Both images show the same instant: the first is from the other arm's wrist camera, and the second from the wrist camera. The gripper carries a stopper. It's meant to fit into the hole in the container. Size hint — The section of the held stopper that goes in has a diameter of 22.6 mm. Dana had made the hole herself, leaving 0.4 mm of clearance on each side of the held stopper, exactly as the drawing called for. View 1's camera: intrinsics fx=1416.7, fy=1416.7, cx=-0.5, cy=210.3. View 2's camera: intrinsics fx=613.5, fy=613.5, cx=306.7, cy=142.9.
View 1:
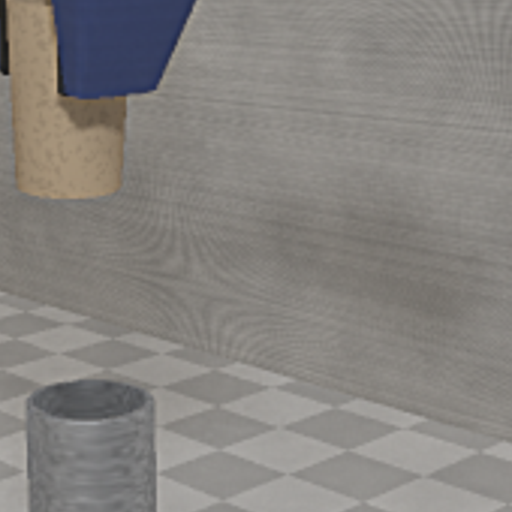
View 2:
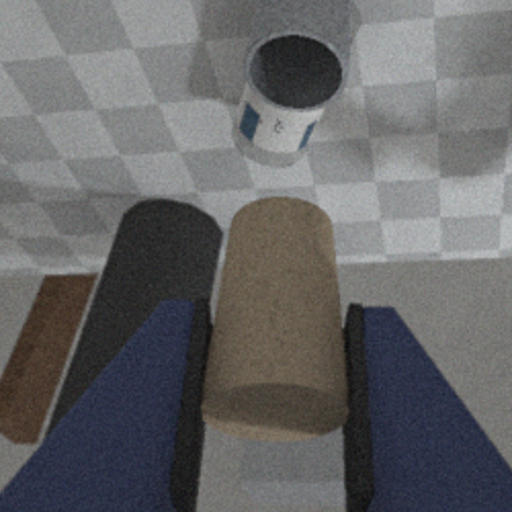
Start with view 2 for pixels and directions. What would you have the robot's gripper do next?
Tilt the stopper's rear end 4 deg left, pivoting on its leading end. Move the stopper 1.3 mm left and 3.7 mm to the near side. Then guide it straight in.
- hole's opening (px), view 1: (89, 399)
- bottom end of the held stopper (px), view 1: (68, 185)
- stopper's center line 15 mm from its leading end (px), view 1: (68, 110)
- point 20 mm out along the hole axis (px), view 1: (86, 305)
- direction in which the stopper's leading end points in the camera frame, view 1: [0.01, 0.96, 0.27]
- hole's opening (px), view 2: (295, 73)
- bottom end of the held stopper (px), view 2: (281, 229)
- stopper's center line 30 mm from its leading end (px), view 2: (276, 373)
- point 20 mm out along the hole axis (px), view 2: (288, 128)
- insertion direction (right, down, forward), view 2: [0.07, -0.71, 0.70]
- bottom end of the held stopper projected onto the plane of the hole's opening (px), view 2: (299, 85)
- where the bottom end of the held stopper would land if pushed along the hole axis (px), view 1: (75, 404)

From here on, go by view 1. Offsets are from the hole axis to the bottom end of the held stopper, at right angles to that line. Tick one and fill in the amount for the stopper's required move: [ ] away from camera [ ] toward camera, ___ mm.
Away from camera, 2.7 mm

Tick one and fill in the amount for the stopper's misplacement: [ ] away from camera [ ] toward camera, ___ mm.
Toward camera, 2.7 mm
